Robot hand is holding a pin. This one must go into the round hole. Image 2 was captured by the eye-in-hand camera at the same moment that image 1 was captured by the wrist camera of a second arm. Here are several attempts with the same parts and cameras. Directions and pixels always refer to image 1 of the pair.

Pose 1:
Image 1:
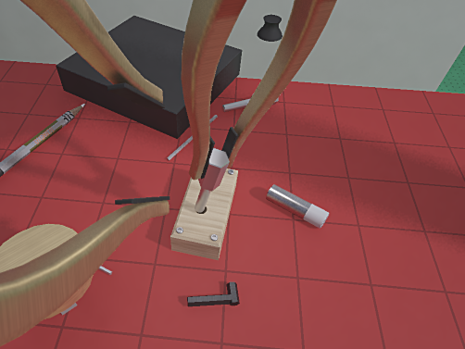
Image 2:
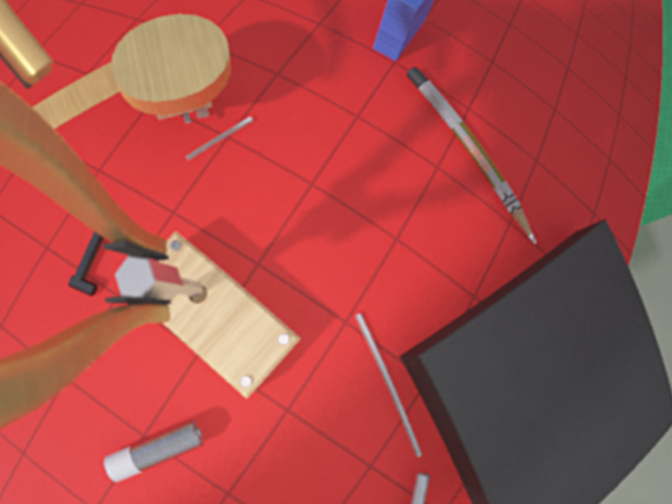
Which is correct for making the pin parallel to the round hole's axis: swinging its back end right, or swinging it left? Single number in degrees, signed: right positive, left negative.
-9.6
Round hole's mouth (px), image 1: (200, 209)
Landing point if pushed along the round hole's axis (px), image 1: (199, 210)

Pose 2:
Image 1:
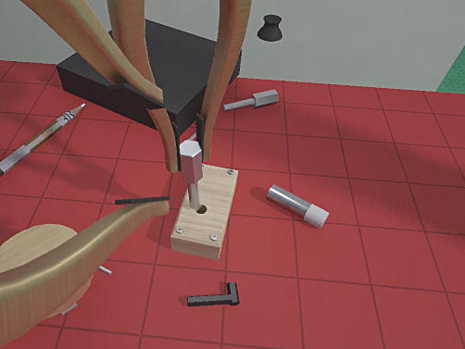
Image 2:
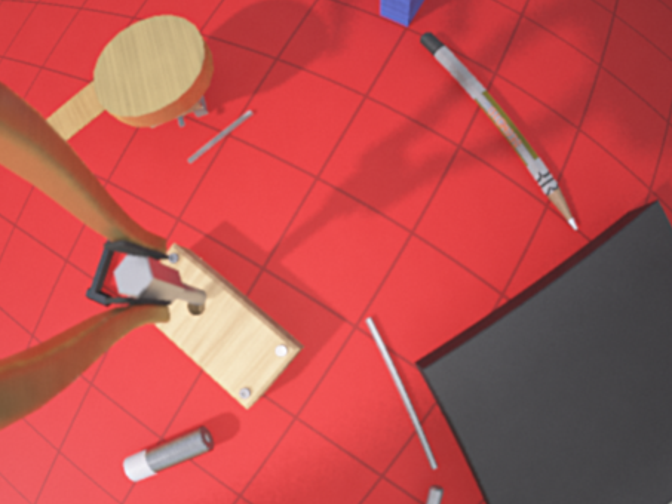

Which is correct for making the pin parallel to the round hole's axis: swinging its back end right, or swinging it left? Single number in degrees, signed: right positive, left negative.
+3.7
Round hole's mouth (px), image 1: (200, 209)
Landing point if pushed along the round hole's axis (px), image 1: (194, 208)

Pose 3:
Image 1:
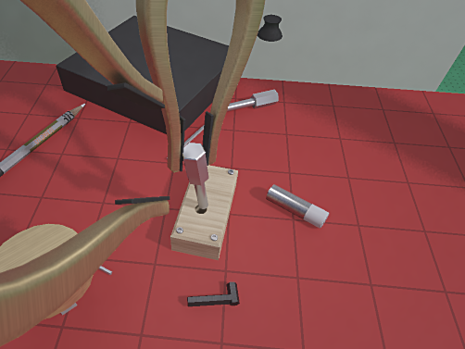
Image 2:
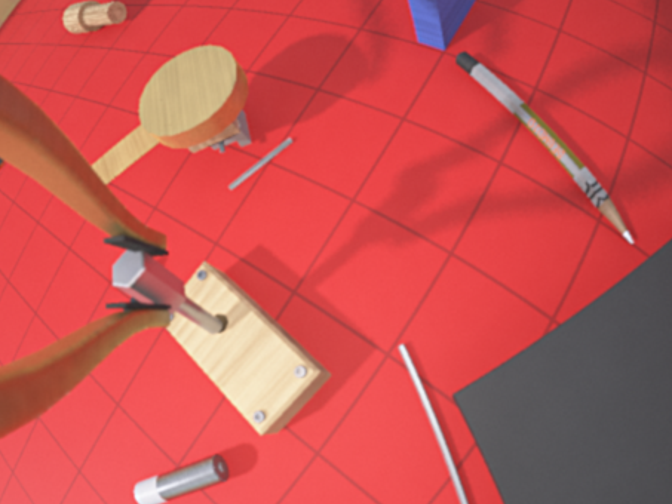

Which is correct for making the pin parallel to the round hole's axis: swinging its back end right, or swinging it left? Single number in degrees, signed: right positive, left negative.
+7.8
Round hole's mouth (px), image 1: (200, 209)
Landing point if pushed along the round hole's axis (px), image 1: (203, 208)

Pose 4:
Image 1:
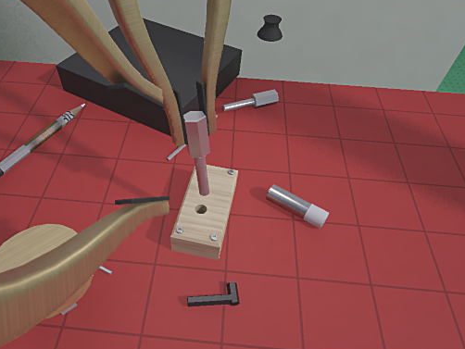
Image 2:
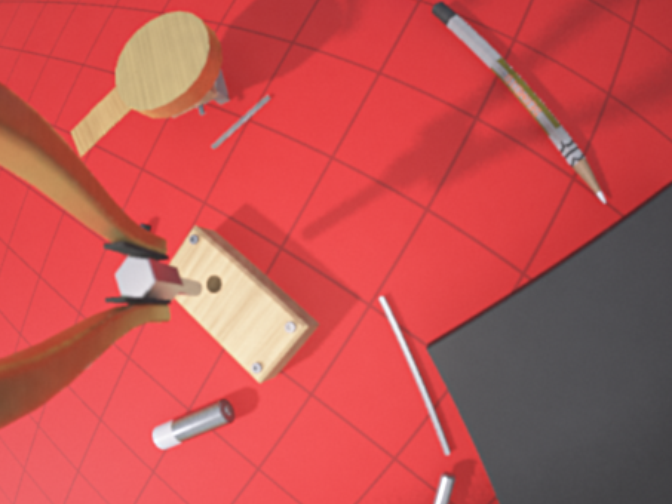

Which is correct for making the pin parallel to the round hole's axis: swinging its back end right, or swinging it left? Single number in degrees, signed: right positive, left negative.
+8.5
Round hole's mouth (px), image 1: (200, 209)
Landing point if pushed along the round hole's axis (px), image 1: (203, 207)
